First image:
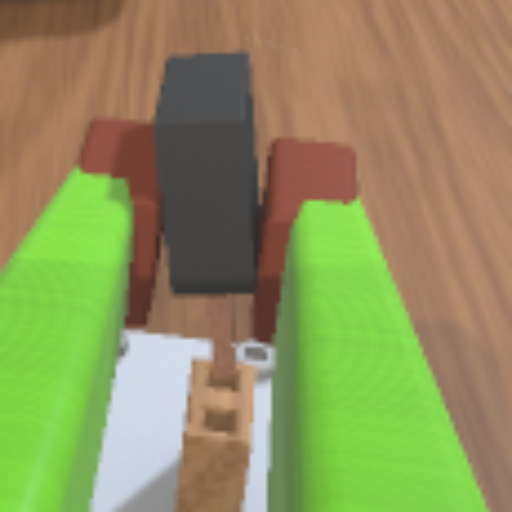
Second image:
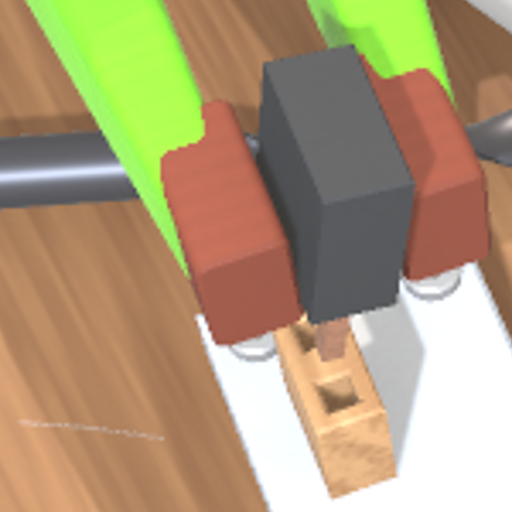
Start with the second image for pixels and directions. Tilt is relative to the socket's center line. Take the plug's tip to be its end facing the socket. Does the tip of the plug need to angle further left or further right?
Further right
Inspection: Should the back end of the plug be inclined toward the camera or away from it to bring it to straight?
The back end should be inclined 2° toward the camera.
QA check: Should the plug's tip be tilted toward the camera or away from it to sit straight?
The tip should be tilted 2° away from the camera.
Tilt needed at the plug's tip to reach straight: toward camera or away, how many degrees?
Away, 2°
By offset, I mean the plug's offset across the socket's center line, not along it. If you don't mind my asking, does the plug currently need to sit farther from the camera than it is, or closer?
closer
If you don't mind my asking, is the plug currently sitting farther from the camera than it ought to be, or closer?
farther
